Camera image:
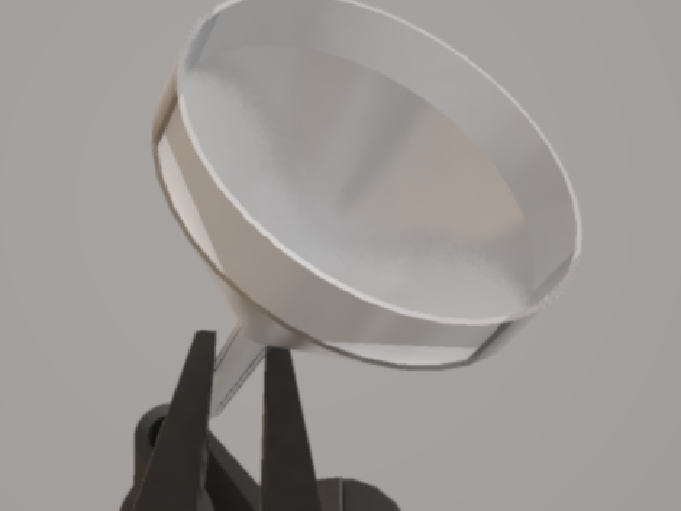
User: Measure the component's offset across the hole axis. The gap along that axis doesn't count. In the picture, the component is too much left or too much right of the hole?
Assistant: Too much right
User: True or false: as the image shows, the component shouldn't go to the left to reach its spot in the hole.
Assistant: False
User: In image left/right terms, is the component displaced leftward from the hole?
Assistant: No
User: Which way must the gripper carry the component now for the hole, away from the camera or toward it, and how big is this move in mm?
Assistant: Toward the camera, 6.3 mm.
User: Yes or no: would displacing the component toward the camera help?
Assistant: Yes
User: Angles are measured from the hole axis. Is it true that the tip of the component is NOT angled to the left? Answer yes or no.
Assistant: no
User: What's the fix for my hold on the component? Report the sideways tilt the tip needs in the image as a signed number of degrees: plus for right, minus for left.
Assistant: 16.2°
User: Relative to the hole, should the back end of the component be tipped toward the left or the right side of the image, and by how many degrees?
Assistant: Toward the left side, 16.2 degrees
